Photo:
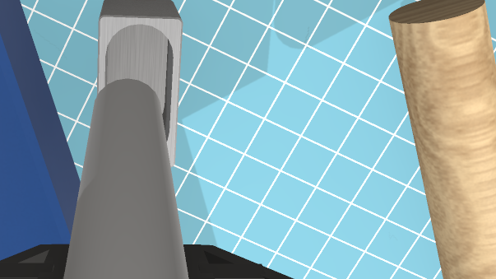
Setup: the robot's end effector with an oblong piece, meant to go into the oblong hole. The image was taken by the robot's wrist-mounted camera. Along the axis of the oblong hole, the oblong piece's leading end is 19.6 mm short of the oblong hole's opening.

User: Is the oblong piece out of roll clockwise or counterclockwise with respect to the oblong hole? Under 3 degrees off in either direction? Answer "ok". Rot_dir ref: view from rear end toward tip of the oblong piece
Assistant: ok

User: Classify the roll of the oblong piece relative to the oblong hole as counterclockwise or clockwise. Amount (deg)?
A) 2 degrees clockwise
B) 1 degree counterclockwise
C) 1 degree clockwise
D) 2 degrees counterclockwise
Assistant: D

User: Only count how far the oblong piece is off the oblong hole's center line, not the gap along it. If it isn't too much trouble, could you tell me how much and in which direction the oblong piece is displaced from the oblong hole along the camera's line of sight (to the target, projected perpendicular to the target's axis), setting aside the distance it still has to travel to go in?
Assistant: 6.9 mm away from the camera

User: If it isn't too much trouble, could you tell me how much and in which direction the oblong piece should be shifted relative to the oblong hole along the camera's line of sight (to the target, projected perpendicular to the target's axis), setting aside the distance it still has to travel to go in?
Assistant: 6.9 mm toward the camera

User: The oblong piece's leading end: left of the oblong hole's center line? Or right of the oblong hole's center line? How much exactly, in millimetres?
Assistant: left, 2.8 mm

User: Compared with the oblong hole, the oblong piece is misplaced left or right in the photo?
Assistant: Left

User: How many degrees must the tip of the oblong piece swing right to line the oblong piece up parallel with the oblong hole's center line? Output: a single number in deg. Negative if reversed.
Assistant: 0
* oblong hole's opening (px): (137, 94)
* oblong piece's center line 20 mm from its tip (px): (126, 194)
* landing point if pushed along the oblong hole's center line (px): (127, 121)
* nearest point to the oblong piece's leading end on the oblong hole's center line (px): (139, 121)
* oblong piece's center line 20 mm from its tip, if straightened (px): (126, 194)
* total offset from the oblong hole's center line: 7.5 mm
